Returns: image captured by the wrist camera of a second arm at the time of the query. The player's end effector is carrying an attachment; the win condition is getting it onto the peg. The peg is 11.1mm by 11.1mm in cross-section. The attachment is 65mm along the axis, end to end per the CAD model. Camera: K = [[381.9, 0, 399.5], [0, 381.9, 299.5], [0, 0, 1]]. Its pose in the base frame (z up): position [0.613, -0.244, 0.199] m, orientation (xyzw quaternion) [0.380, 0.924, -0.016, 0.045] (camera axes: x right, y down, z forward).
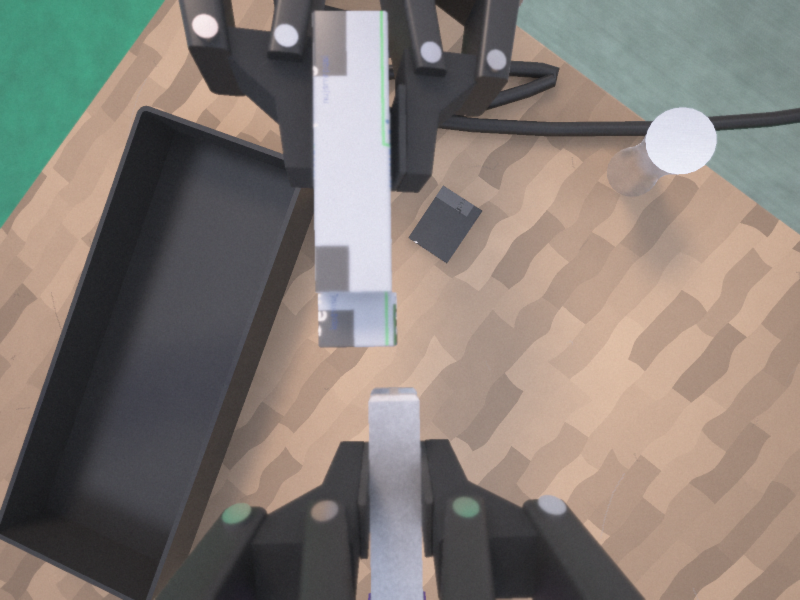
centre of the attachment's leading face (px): x=360, y=343
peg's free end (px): x=393, y=391
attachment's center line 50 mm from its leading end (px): x=358, y=126
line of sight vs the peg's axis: 78 degrees
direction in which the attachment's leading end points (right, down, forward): [0.02, 1.00, -0.03]
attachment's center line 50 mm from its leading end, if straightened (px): x=358, y=126
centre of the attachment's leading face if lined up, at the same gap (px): x=393, y=342
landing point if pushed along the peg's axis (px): x=361, y=393

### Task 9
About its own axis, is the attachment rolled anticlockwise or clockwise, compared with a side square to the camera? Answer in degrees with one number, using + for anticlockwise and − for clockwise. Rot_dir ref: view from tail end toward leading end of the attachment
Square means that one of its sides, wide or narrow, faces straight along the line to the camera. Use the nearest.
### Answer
-5

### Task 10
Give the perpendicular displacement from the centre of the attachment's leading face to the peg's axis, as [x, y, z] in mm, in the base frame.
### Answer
[-5.0, 4.9, -3.2]

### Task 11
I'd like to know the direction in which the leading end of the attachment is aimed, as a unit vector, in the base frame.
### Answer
[0.69, 0.72, 0.03]

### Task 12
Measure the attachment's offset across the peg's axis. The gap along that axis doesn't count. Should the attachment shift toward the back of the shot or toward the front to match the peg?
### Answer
Toward the back

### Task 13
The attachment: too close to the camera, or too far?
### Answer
Too close

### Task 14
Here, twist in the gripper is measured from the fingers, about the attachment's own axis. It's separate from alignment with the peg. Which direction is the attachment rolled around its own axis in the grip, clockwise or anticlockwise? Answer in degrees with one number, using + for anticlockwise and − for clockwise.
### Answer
-10

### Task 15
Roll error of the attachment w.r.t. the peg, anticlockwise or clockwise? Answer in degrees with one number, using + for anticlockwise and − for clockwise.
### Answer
0
